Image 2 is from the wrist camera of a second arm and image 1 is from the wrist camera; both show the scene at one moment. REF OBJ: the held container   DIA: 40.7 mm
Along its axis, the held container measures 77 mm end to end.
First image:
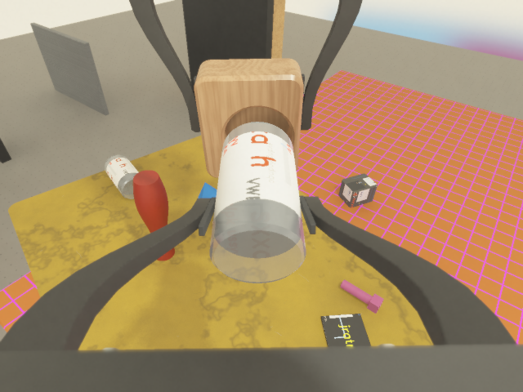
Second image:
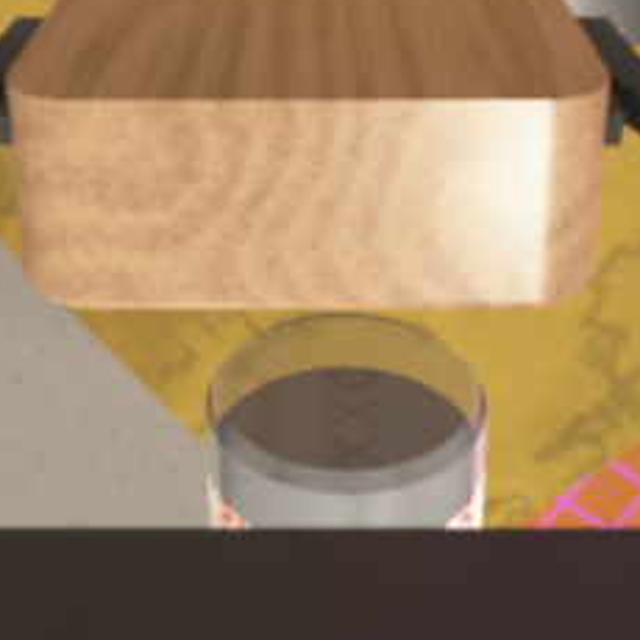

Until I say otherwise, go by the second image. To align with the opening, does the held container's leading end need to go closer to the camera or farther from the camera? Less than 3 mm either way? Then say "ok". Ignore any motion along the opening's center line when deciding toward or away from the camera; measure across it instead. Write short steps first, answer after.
The second image: leading end at (346, 384), opening at (345, 151)
The first image: leading end at (257, 150), opening at (257, 138)
Let g be the gap along the axis, d the offset away from the second image's camera, and s the offset to the right in the second image
s ≈ 0.4 mm
In the second image it looks 33.6 mm out along the axis: 0.9 g - 0.43 d = 33.6
In the first image it looks 6.7 mm out along the axis: 0.56 g + 0.83 d - 0.03 s = 6.7
Solving: g = 31.2 mm, d = -12.9 mm
Answer: Farther
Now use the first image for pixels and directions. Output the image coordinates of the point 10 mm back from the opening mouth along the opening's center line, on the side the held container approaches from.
(257, 147)
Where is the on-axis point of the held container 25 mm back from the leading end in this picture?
(257, 178)
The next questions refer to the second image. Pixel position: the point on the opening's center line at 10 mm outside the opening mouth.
(345, 211)
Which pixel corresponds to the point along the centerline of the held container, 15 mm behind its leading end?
(345, 468)
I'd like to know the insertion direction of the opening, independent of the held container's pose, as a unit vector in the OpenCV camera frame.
[0.00, -0.94, -0.33]
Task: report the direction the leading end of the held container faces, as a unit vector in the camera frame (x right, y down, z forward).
[0.00, -0.94, -0.33]
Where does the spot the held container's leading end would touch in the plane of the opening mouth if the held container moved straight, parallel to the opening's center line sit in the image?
(347, 192)
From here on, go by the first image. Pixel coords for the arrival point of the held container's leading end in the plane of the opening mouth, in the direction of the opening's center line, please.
(257, 122)
